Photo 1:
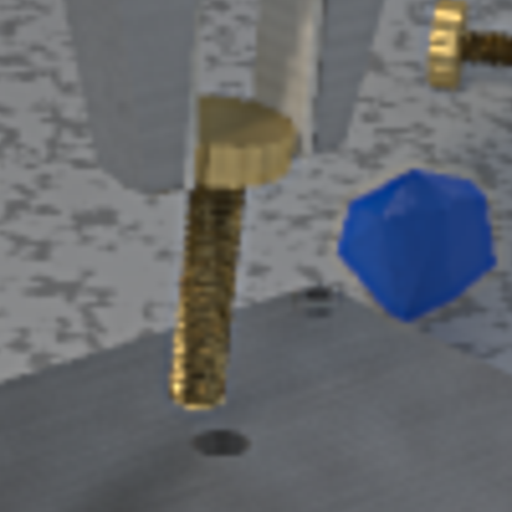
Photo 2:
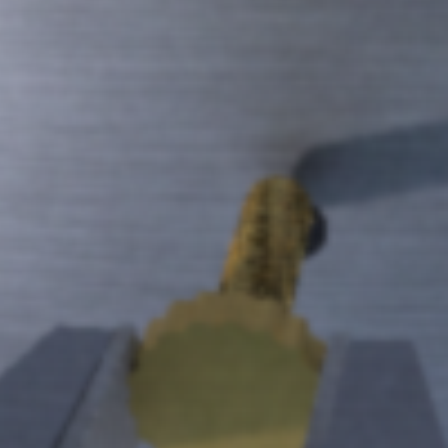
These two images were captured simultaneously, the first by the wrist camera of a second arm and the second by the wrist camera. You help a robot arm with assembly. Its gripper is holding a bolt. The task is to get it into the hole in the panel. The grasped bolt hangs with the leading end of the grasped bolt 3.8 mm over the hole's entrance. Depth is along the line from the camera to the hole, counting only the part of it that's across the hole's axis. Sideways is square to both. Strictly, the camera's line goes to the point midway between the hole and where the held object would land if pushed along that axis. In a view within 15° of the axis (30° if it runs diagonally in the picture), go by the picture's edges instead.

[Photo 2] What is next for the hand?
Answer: Swing the bolt's rear end 3.7 degrees to the left and 2.3 degrees toward the viewer, pivoting on its leading end. Shift the bolt 2 mm to the right and 4 mm away from the viewer. Then push it straight in.
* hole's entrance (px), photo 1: (221, 443)
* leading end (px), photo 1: (196, 397)
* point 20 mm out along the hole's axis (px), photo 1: (226, 266)
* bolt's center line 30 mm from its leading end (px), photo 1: (223, 127)
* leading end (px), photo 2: (279, 204)
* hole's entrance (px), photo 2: (292, 228)
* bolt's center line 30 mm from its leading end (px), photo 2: (229, 401)
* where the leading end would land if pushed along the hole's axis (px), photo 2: (286, 187)
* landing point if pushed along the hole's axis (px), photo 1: (195, 430)
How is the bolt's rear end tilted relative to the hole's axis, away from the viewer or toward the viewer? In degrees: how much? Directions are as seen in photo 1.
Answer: toward, 1.1 degrees
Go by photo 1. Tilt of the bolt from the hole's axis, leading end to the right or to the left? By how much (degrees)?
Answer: left, 4.2 degrees
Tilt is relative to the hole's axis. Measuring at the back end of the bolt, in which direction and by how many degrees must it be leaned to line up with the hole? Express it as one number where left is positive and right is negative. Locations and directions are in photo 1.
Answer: +4.2°
